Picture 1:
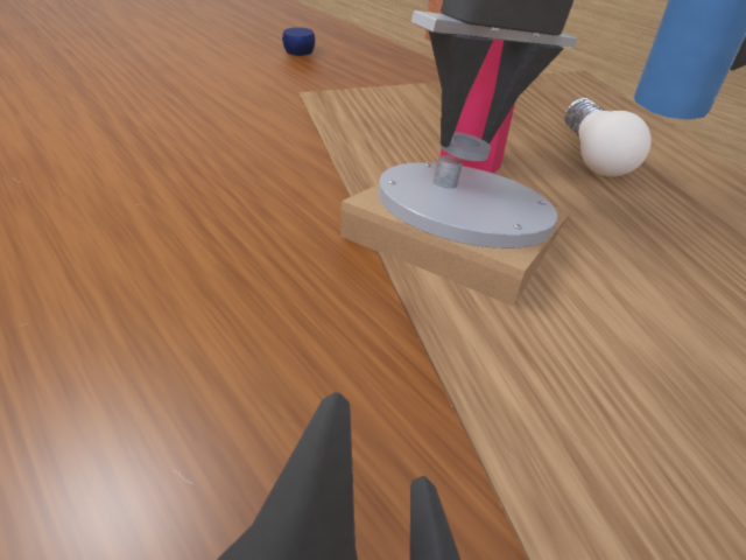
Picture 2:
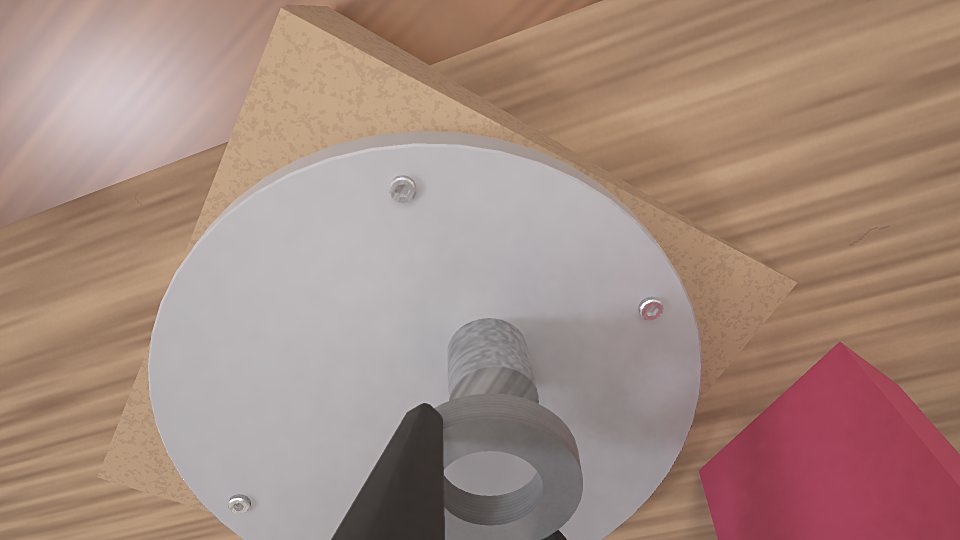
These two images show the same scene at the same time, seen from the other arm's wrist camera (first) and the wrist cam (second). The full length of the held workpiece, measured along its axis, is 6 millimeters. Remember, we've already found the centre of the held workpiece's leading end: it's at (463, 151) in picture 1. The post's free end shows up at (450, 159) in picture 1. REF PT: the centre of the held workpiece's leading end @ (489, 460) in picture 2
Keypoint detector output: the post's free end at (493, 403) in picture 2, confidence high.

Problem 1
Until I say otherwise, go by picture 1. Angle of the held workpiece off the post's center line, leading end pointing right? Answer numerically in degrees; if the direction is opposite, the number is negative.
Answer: -4
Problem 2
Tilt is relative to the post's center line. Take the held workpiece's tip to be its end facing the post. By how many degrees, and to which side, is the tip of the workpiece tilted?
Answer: 4° to the left
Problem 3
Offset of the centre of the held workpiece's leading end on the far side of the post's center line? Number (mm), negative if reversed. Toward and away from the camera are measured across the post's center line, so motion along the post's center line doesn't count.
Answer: -0.1
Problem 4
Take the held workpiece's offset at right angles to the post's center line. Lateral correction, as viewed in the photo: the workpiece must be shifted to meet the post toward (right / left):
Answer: Left
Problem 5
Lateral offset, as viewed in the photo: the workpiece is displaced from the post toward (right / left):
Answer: Right
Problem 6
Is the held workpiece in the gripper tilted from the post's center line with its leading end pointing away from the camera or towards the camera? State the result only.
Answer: Away
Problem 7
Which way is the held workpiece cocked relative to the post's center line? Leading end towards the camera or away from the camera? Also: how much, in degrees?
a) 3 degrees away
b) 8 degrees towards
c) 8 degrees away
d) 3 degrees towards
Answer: a
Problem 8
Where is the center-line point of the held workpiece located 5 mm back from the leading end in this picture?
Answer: (466, 143)
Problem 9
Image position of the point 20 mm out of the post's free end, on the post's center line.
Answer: (458, 128)
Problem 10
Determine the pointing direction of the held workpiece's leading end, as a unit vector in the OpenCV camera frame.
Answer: [-0.20, 0.81, 0.55]
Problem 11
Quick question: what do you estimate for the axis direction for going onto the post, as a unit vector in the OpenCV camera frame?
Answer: [-0.15, 0.85, 0.50]
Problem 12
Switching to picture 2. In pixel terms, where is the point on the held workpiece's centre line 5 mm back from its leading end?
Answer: (489, 483)
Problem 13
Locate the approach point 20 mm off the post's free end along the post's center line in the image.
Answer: (504, 487)
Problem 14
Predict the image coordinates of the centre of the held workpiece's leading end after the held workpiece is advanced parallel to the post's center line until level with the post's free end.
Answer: (486, 433)
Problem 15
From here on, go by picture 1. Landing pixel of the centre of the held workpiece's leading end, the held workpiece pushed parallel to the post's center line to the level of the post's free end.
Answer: (461, 162)
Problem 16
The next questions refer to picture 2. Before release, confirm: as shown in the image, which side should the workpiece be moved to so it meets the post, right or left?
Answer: Right
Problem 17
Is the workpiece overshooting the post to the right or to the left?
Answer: left
